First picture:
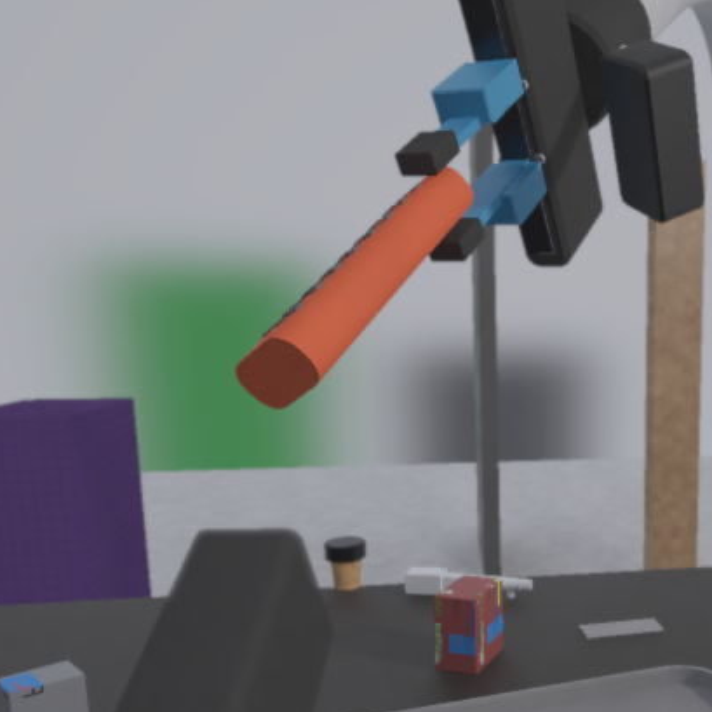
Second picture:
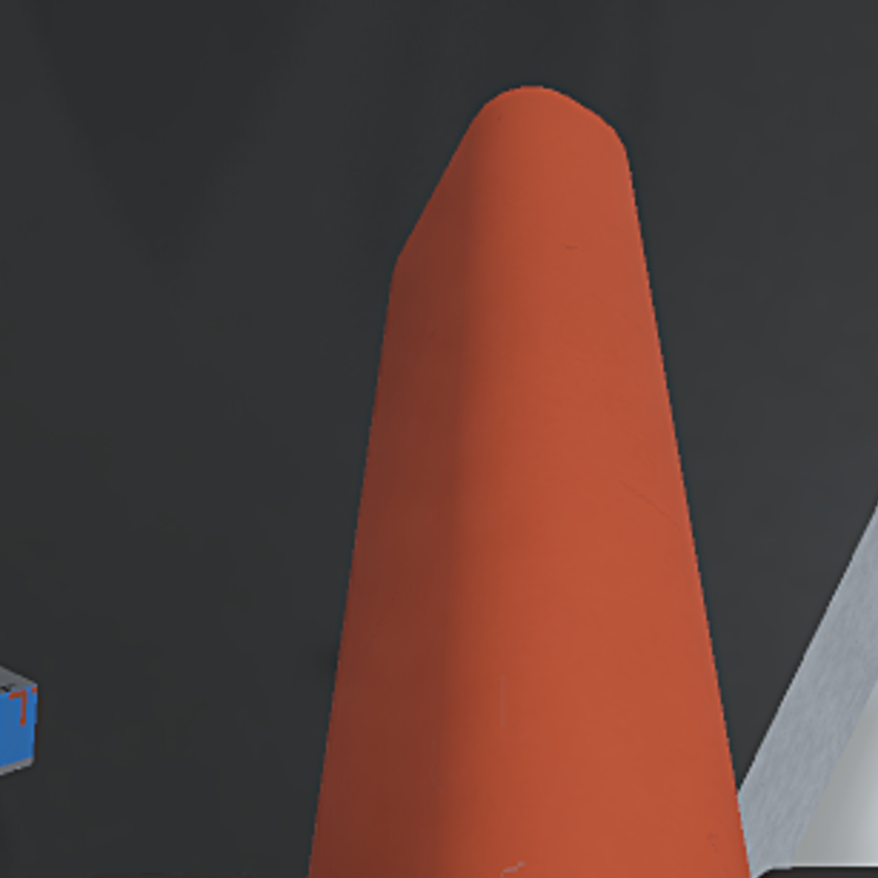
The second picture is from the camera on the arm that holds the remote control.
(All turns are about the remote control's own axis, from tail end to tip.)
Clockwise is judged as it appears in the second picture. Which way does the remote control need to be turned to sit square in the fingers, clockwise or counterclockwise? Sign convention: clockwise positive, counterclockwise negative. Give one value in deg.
-30
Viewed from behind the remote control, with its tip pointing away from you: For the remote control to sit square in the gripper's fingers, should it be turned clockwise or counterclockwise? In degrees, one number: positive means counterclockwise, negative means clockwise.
30
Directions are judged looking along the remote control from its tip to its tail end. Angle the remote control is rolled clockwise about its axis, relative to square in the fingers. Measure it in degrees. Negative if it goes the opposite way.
-30
